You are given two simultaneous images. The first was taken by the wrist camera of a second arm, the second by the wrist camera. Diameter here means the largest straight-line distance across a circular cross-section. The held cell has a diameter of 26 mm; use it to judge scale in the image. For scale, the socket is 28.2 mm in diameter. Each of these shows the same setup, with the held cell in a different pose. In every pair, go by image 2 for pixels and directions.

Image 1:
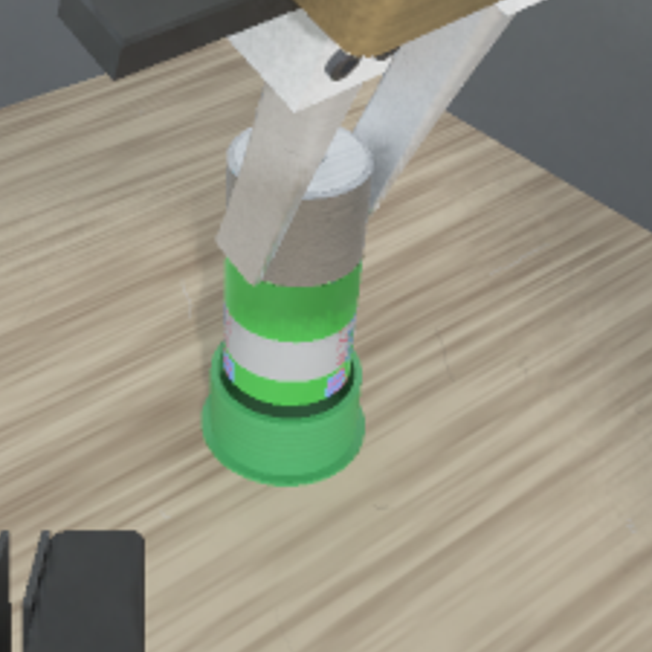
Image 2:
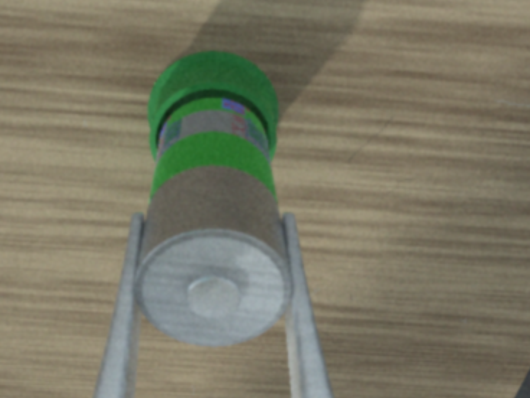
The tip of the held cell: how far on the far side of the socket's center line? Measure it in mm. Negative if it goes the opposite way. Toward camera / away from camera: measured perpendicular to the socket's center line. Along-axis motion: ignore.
0.0
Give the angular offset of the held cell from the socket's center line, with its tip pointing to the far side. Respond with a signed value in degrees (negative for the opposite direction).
0

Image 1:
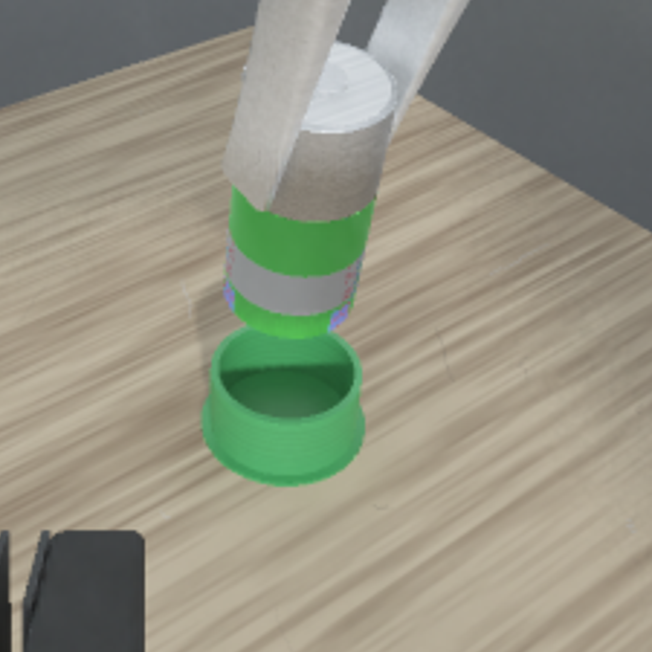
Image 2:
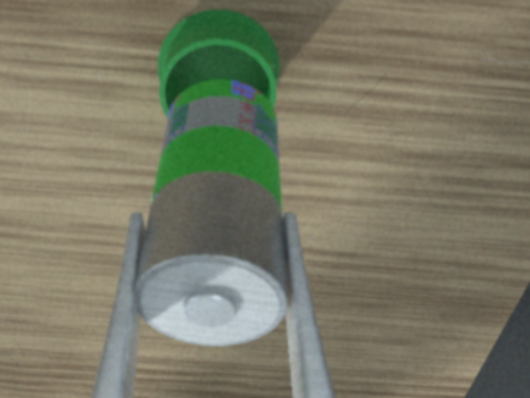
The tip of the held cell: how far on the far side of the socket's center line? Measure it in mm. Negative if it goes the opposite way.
-2.0
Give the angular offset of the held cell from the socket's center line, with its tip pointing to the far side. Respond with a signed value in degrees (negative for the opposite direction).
-7
